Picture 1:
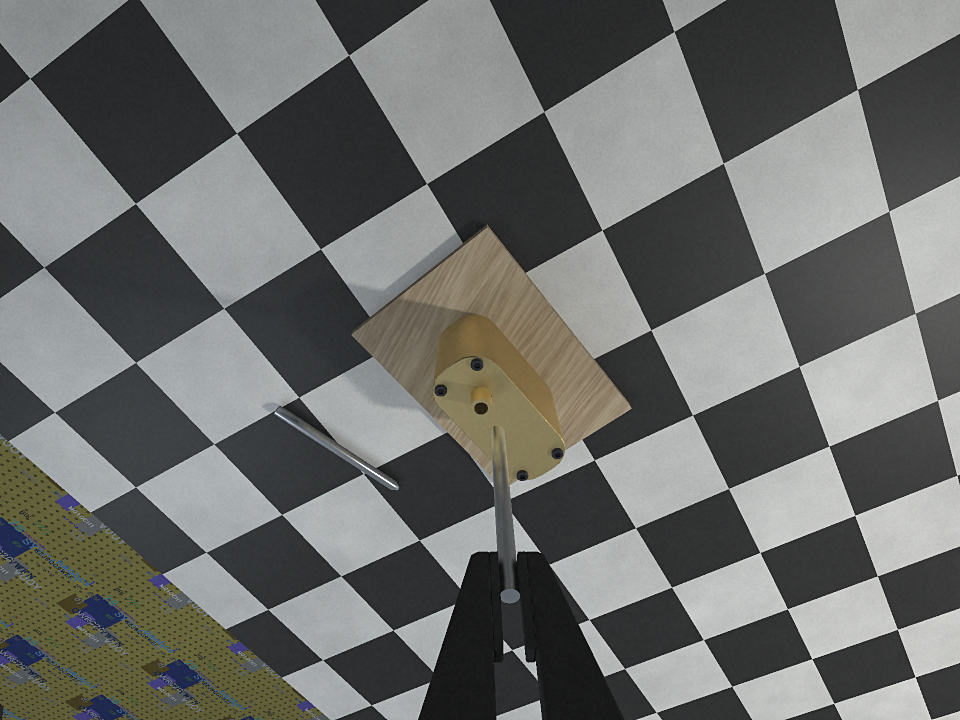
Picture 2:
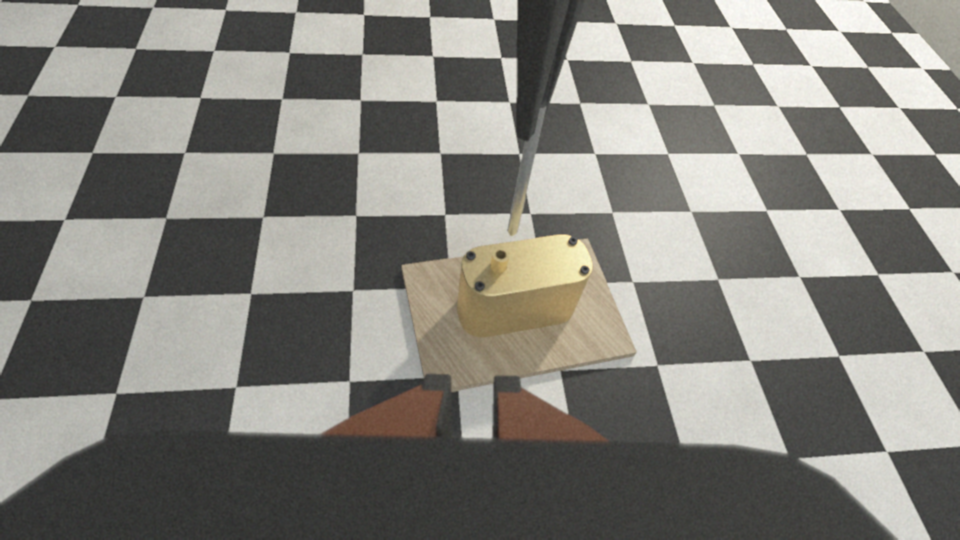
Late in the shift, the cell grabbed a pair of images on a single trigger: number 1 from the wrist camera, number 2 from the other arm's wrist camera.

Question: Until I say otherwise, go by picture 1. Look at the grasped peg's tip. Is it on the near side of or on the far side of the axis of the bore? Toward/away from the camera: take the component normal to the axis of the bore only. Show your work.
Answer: Picture 1: tip at (497, 427), bore at (480, 408)
Picture 2: tip at (511, 234), bore at (500, 254)
Let g be the gap along the axis, d the offset away from picture 1's camera, and s the offset to the right in picture 1
s ≈ 5.3 mm
In picture 1 it looks 6.5 mm out along the axis: 0.53 g + 0.85 d - 0.02 s = 6.5
In picture 2 it looks 9.6 mm out along the axis: 0.61 g - 0.16 d + 0.78 s = 9.6
Solving: g = 9.5 mm, d = 1.9 mm
Answer: Far side
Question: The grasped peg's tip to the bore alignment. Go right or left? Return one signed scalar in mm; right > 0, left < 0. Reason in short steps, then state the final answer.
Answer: Tip at (497, 427), bore at (480, 408)
Gap along the axis ≈ 9.5 mm
Pushed straight in, it lands at (495, 412)
Its miss has a component of 14.8 px right
Scale that way ≈ 2.77 px/mm
Offset = 14.8 / 2.77 = 5.3 mm
Answer: -5.3
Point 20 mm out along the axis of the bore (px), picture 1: (482, 440)
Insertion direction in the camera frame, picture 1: [-0.01, -0.44, 0.90]
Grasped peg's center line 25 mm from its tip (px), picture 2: (519, 195)
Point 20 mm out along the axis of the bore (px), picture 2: (506, 226)
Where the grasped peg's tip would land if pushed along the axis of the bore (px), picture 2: (508, 247)
